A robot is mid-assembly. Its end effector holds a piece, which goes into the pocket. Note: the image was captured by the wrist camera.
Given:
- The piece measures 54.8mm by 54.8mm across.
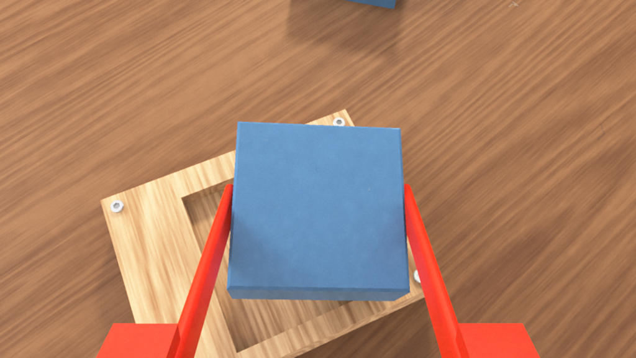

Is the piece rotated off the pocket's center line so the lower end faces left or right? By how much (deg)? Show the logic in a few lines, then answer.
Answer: Lower end at x=314, y=222
20 mm back along its center line: x=319, y=205
If it were straight, that would be at x=315, y=201
The difference has a component of 3.7 px right
At about 3.1 px/mm, that's 3.7 / 3.1 = 1.2 mm
Its top leans asin(1.2 / 20) = 3° that way, so its lower end points left
Final answer: Left, 3°

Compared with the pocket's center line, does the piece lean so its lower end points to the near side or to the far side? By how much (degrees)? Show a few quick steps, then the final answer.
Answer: If it were straight, the piece would be seen about 20° from end-on
It's seen about 16° from end-on
Its top leans 20 - 16 = 4° to the near side, so its lower end points to the far side
Final answer: Far side, 4°

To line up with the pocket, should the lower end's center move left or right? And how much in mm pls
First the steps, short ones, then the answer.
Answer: Lower end at x=314, y=222, pocket at x=286, y=237
Gap along the axis ≈ 11.4 mm
Pushed straight in, it lands at x=313, y=232
Its miss has a component of 27.7 px right
Scale that way ≈ 2.65 px/mm
Offset = 27.7 / 2.65 = 10.5 mm
Final answer: Left, 10.5 mm

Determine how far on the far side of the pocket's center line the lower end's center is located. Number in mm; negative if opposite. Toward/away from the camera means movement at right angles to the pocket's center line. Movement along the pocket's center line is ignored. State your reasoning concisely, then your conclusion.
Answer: Lower end at x=314, y=222, pocket at x=286, y=237
Gap along the axis ≈ 11.4 mm
Pushed straight in, it lands at x=313, y=232
Its miss has a component of 4.1 px to the far side
Scale that way ≈ 2.53 px/mm
Offset = 4.1 / 2.53 = 1.6 mm
Final answer: 1.6

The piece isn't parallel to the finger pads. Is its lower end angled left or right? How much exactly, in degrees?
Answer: Left, 5°

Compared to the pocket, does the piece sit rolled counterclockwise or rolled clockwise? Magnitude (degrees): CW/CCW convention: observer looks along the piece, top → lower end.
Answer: Clockwise, 24°

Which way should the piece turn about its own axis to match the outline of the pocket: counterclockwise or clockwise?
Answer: Counterclockwise

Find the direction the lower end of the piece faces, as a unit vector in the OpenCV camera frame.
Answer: [-0.08, 0.35, 0.93]

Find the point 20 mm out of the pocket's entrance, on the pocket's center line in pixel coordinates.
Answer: x=284, y=219
